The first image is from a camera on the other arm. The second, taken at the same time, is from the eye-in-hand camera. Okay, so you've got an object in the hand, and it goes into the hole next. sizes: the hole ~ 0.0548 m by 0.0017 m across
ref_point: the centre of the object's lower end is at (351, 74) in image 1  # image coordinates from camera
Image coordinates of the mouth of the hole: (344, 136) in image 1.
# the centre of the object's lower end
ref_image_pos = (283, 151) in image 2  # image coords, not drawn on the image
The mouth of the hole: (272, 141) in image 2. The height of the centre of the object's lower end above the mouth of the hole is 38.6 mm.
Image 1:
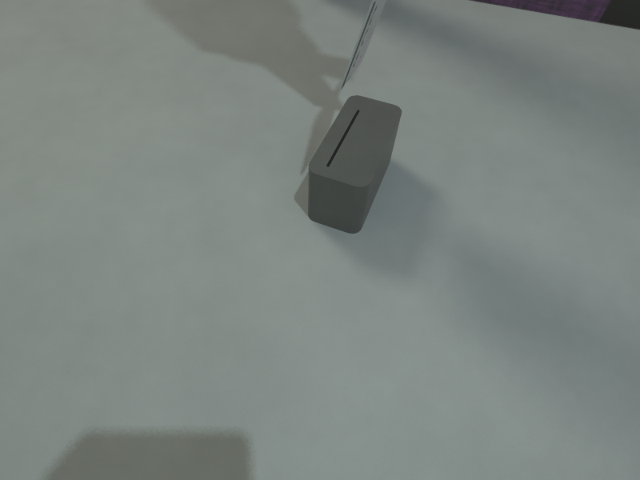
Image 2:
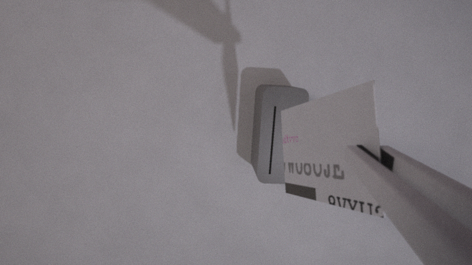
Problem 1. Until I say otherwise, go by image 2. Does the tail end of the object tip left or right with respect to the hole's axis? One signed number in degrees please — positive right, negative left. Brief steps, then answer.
Leading end at (283, 151)
50 mm back along its center line: (326, 149)
If it were straight, that would be at (306, 177)
The difference has a component of 20.9 px right
At about 1.96 px/mm, that's 20.9 / 1.96 = 10.7 mm
Its tail end leans asin(10.7 / 50) = 12° that way, so its leading end points left
So: +12
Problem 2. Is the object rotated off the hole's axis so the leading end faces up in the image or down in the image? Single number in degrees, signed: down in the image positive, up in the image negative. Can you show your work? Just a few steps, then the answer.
Leading end at (283, 151)
50 mm back along its center line: (326, 149)
If it were straight, that would be at (306, 177)
The difference has a component of 25.1 px up in the image
At about 1.92 px/mm, that's 25.1 / 1.92 = 13.1 mm
Its tail end leans asin(13.1 / 50) = 15° that way, so its leading end points down in the image
So: +15
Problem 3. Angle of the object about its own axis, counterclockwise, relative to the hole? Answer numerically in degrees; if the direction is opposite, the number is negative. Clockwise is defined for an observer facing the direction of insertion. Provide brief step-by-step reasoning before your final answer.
Across its leading end, its midline runs from (281, 113) to (286, 190)
Matched to the hole, that would run from (283, 113) to (284, 190)
So it's rolled about 3° counterclockwise
So: +3
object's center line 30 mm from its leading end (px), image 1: (375, 11)
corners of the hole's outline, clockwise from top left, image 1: (357, 110), (359, 111), (329, 166), (326, 165)
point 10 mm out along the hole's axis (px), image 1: (345, 122)
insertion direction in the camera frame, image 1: [-0.04, 0.58, 0.81]
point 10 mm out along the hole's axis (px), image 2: (274, 143)
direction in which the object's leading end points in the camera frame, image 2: [-0.27, 0.08, 0.96]
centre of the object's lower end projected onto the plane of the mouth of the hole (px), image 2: (272, 138)
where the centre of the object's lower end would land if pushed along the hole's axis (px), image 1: (344, 134)
